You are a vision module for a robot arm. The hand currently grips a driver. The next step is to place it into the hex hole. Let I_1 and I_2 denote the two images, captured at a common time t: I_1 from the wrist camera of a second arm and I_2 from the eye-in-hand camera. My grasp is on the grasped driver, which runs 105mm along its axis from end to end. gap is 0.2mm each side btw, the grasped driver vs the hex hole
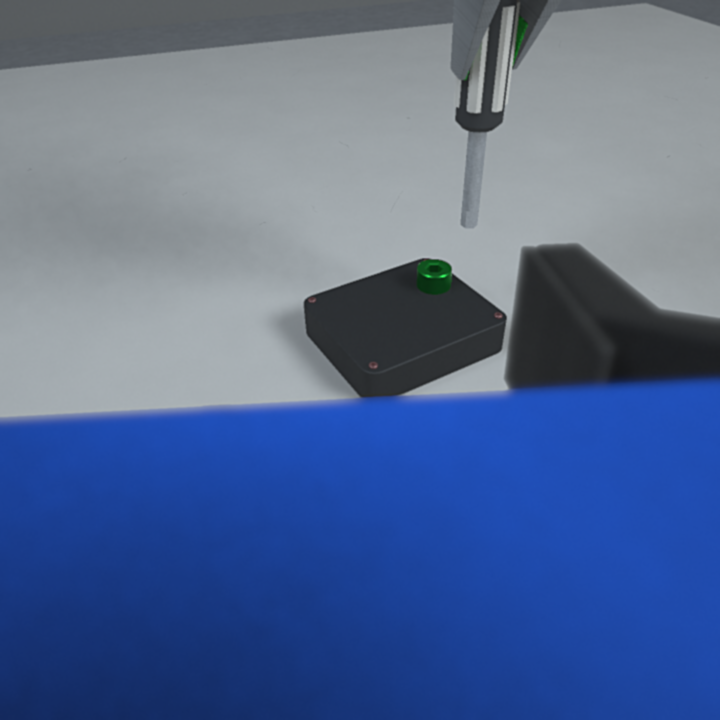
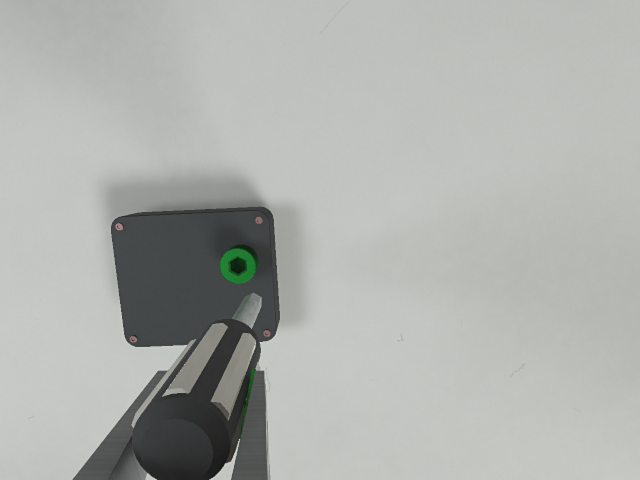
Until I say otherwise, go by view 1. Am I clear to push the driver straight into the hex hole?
Not yet. Turn the driver 3° counterclockwise, as seen from its tail end. Move the driver 15.8 mm left and 1.3 mm away from the camera. Then slide it straight in.
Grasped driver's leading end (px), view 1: (468, 225)
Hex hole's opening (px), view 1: (434, 267)
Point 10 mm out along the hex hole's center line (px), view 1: (435, 251)
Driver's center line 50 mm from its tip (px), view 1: (478, 126)
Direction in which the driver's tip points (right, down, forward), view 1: [0.02, 0.77, 0.64]
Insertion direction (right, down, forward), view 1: [0.02, 0.77, 0.64]
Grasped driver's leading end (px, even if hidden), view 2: (253, 301)
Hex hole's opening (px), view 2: (237, 266)
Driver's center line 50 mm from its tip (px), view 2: (230, 345)
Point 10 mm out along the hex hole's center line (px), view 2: (233, 270)
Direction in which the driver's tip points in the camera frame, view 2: [0.00, -0.16, 0.99]
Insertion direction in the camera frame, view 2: [0.00, -0.16, 0.99]
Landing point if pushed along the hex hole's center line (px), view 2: (261, 285)
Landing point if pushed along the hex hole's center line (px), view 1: (464, 270)
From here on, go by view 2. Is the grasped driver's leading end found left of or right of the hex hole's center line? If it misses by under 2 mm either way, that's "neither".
Right
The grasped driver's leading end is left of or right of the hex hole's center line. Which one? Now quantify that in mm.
Right, 12.0 mm
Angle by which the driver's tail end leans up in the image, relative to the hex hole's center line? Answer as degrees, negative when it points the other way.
0
